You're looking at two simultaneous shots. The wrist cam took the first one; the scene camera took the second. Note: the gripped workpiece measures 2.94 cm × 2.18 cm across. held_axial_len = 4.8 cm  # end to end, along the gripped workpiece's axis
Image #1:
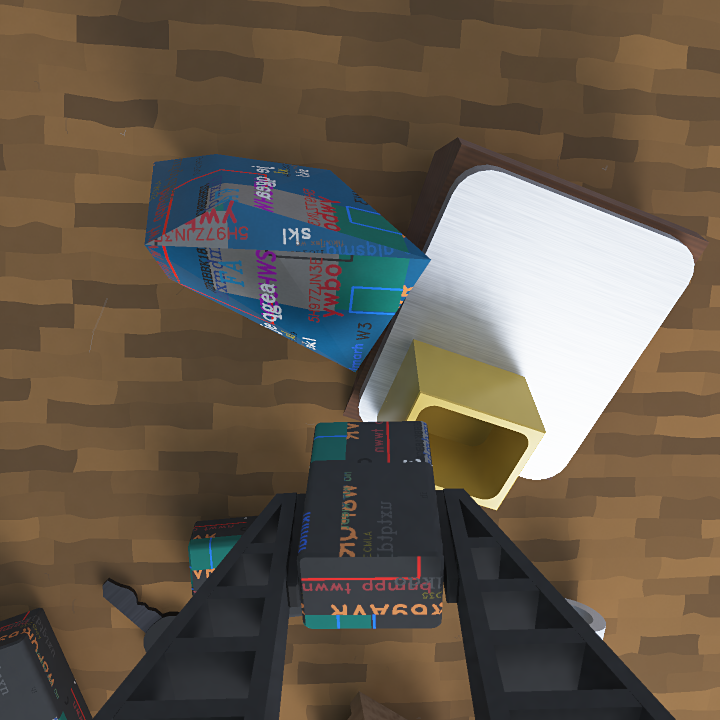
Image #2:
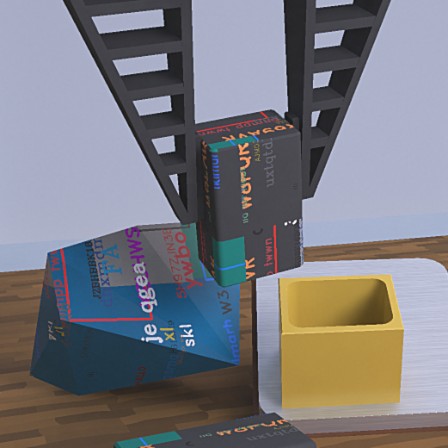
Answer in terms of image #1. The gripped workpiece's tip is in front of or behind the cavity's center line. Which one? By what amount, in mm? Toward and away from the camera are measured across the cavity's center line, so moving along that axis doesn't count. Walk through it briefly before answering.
Image #1: tip at (371, 454), cavity at (460, 454)
Image #2: tip at (250, 262), cavity at (338, 302)
Let g be the gap along the axis, d the offset away from image #1's camera, and s the offset to the right in image #1
s ≈ -24.8 mm
In image #1 it looks -4.1 mm out along the axis: 0.62 g + 0.78 d + 0.08 s = -4.1
In image #2 it looks 12.5 mm out along the axis: 0.82 g - 0.48 d + 0.32 s = 12.5
Solving: g = 15.9 mm, d = -15.4 mm
=> in front, 15.4 mm
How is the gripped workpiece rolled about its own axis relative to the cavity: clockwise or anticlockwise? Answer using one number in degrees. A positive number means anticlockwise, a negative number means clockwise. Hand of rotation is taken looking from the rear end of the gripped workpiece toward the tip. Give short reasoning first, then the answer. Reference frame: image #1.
Across its tip, its midline runs from (319, 455) to (424, 453)
Matched to the cavity, that would run from (322, 438) to (420, 469)
So it's rolled about 22° anticlockwise
=> 22
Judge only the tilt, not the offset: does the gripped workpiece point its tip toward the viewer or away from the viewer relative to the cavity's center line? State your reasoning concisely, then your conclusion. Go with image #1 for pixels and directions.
If it were straight, the gripped workpiece would be seen about 38° from end-on
It's seen about 36° from end-on
Its rear end leans 38 - 36 = 2° toward the viewer, so its tip points away from the viewer
=> away
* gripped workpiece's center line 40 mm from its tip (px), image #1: (371, 565)
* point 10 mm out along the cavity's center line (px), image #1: (464, 476)
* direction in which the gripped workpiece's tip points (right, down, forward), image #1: [0.02, -0.47, 0.88]
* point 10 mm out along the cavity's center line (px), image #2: (339, 277)
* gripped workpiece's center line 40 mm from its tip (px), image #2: (245, 151)
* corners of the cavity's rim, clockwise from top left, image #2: (285, 281), (384, 277), (394, 323), (289, 328)
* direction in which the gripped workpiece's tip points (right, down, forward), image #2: [-0.02, 0.89, 0.46]
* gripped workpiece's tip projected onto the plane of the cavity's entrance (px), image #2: (252, 301)
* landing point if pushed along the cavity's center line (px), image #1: (371, 420)
